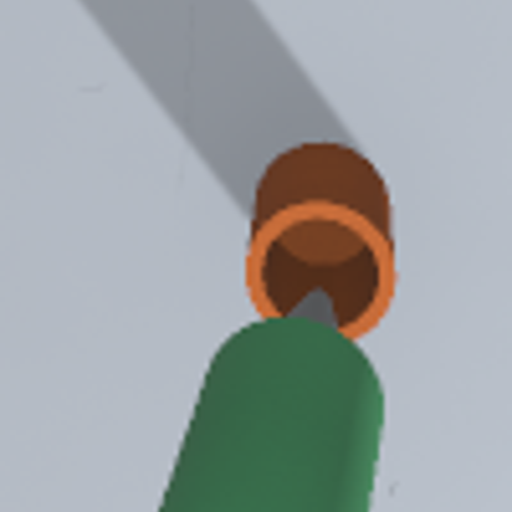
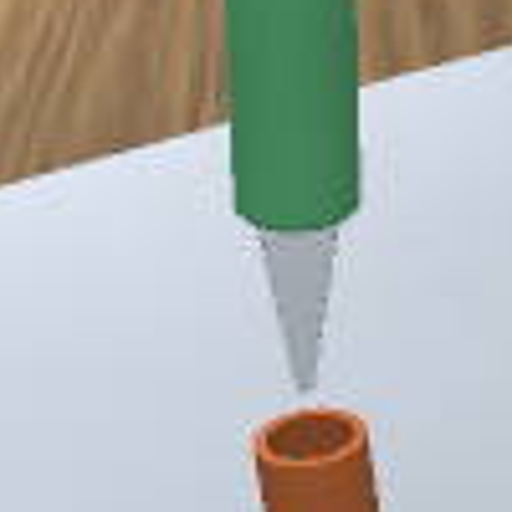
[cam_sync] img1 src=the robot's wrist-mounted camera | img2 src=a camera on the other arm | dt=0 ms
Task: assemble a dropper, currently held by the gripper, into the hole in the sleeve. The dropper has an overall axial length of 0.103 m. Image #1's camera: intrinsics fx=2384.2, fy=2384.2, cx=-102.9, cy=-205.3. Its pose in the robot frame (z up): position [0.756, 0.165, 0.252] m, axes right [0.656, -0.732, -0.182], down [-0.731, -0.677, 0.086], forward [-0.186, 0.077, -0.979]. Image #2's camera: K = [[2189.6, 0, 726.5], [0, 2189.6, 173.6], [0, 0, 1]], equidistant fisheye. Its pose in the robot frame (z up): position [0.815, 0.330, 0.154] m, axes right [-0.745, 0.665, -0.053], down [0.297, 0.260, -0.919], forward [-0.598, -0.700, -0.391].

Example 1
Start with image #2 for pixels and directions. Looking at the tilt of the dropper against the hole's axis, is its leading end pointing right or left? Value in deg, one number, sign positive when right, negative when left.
-6

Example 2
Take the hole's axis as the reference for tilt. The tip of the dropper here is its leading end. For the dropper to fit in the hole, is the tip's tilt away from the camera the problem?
No
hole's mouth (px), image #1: (320, 274)
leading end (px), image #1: (318, 300)
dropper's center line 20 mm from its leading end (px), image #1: (297, 383)
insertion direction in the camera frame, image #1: [0.18, -0.09, 0.98]
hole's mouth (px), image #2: (309, 436)
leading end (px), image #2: (304, 390)
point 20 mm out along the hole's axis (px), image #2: (286, 288)
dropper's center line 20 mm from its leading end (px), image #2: (298, 235)
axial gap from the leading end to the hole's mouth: 6 mm
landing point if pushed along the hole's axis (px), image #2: (311, 433)
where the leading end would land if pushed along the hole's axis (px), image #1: (319, 281)

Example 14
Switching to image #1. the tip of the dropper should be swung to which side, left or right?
left

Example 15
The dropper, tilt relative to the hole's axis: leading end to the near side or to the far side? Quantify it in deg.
4° to the near side

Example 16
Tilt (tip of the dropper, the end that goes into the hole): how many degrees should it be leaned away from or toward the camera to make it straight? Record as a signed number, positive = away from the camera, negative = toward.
4°
